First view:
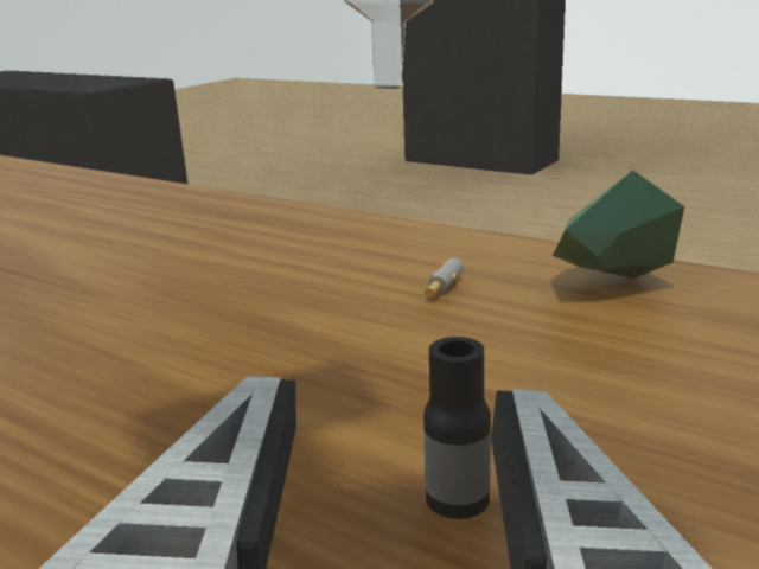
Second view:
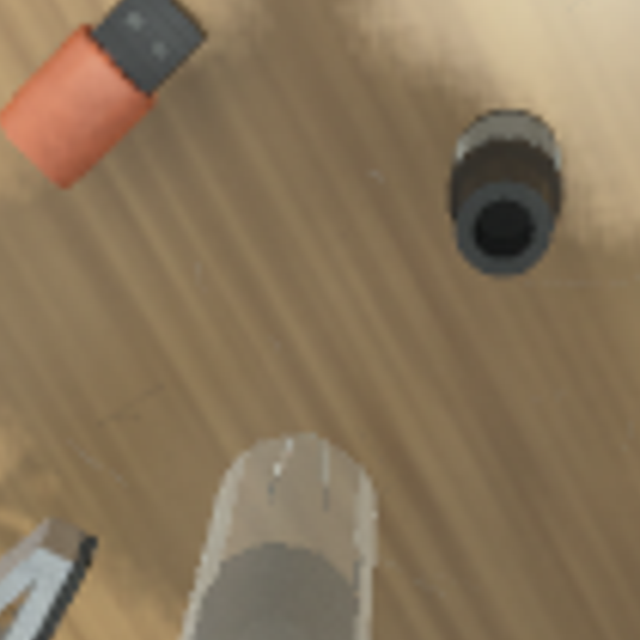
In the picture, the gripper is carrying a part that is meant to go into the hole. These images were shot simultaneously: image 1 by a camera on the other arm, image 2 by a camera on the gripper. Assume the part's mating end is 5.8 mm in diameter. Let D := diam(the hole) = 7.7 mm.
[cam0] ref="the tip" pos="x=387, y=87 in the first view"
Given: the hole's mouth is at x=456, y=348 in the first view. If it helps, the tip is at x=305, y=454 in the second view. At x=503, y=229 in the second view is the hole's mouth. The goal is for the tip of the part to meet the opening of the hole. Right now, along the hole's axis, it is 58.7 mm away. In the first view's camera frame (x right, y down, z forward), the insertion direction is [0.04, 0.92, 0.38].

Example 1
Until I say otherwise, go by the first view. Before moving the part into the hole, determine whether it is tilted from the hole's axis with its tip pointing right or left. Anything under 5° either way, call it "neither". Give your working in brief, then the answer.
Tip at x=387, y=87
10 mm back along its center line: x=388, y=26
If it were straight, that would be at x=385, y=26
The difference has a component of 3.0 px right
At about 5.96 px/mm, that's 3.0 / 5.96 = 0.5 mm
Its back end leans asin(0.5 / 10) = 3° that way, so its tip points left
Final answer: neither
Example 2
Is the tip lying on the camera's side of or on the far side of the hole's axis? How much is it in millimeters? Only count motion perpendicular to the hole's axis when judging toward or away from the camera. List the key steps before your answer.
The first view: tip at x=387, y=87, hole at x=456, y=348
The second view: tip at x=305, y=454, hole at x=503, y=229
Let g be the gap along the axis, d the offset away from the first view's camera, and s the offset to the right in the first view
s ≈ -12.2 mm
In the first view it looks 44.9 mm out along the axis: 0.89 g + 0.45 d + 0.02 s = 44.9
In the second view it looks 22.0 mm out along the axis: 0.24 g - 0.84 d + 0.48 s = 22.0
Solving: g = 59.0 mm, d = -16.3 mm
Final answer: Camera's side, 16.3 mm
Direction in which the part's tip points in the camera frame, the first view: [-0.01, 0.93, 0.37]
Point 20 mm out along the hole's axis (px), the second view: x=501, y=273
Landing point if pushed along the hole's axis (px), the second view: x=355, y=289
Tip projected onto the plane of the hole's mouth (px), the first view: x=399, y=385
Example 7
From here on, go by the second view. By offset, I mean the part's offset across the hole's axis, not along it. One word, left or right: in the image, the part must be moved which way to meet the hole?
right
